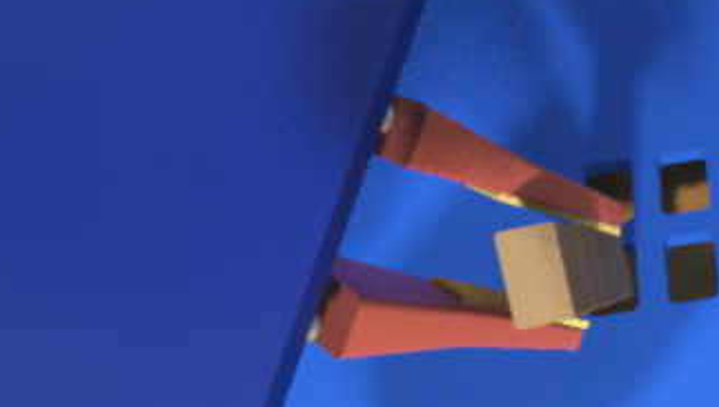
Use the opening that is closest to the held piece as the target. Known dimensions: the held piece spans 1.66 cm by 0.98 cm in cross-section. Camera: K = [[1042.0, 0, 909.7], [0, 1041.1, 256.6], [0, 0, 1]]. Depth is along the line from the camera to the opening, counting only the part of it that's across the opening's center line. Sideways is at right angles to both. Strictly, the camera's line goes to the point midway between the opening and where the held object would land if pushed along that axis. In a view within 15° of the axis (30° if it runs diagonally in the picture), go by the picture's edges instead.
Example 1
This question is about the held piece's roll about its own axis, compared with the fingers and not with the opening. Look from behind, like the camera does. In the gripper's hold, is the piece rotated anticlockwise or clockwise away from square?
It's rotated anticlockwise by 31 degrees.

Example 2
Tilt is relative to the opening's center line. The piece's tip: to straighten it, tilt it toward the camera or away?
Toward, by 32°.

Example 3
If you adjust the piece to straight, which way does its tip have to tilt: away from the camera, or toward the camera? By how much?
Toward the camera, 32 degrees
